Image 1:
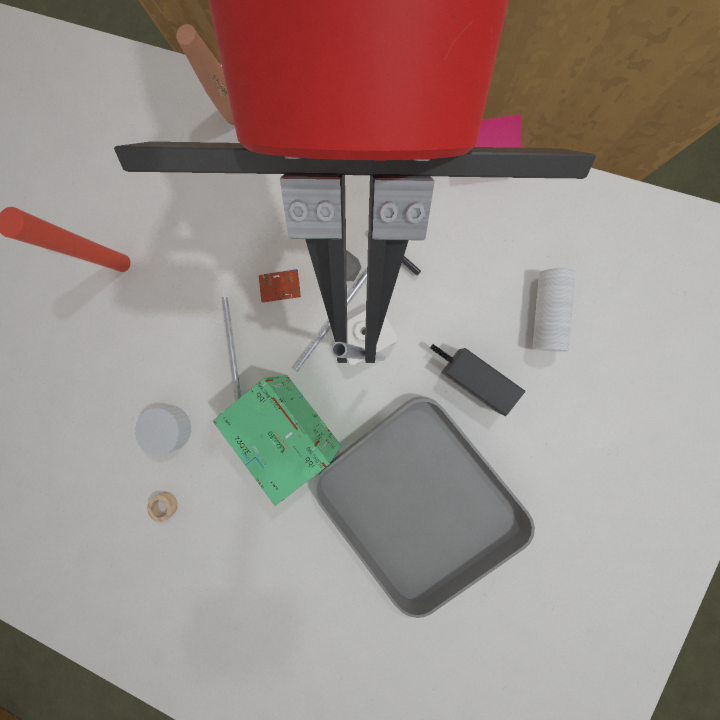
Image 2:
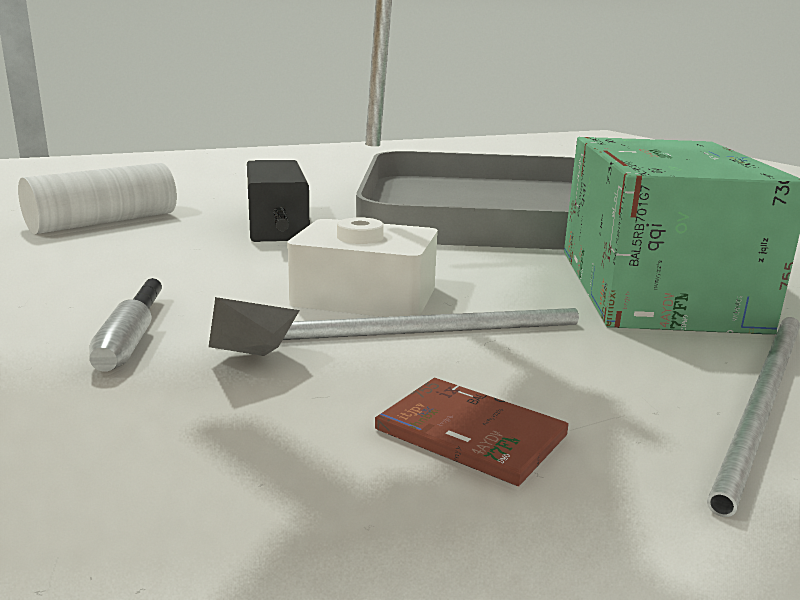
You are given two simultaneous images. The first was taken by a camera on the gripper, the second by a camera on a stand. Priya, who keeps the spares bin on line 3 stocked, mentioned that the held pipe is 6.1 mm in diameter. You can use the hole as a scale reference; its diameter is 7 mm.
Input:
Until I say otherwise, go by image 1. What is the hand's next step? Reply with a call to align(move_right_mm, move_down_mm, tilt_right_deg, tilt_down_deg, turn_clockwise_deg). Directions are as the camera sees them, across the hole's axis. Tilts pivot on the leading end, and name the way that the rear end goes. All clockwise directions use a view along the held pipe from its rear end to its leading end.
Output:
align(-17.1, -24.1, 5, 0, 0)
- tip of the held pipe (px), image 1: (382,357)
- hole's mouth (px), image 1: (364,331)
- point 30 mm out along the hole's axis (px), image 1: (360,326)
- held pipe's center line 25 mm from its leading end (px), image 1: (377,356)
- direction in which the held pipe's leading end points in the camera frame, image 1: [0.20, 0.01, 0.98]
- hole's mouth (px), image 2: (360,223)
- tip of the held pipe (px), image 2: (372,144)
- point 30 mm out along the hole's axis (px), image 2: (361,141)
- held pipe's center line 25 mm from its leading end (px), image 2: (377,80)
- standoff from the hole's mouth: 24 mm
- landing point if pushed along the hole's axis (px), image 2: (371,204)
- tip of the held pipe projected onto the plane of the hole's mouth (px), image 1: (383,357)
